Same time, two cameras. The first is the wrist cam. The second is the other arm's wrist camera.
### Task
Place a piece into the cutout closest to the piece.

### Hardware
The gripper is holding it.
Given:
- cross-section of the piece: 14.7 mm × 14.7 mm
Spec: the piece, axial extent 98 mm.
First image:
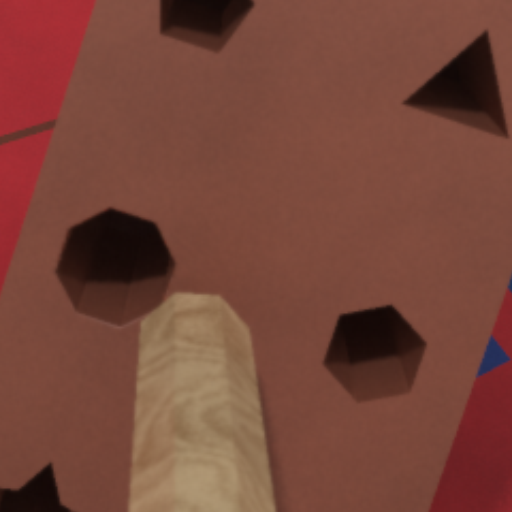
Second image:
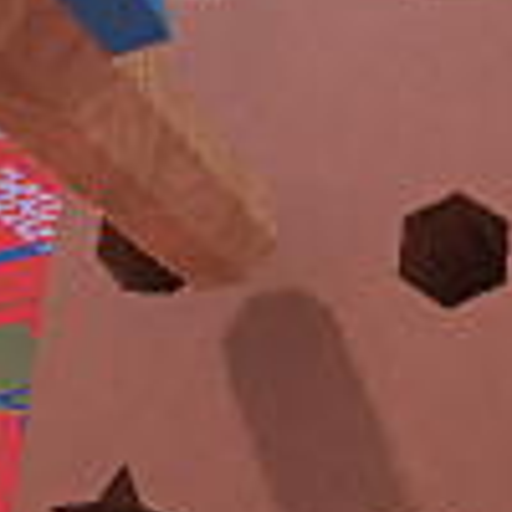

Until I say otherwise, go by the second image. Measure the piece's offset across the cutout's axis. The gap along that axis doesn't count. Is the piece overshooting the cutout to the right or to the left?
right
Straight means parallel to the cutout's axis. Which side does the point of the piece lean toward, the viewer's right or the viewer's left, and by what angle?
The viewer's left, 3°
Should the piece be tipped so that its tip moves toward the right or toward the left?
Its tip should move toward the right.
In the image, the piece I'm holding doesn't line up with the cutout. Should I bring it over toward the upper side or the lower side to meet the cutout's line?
upper
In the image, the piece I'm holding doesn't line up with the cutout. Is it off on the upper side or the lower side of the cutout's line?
lower
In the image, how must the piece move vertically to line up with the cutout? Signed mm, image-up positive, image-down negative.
+4.2 mm
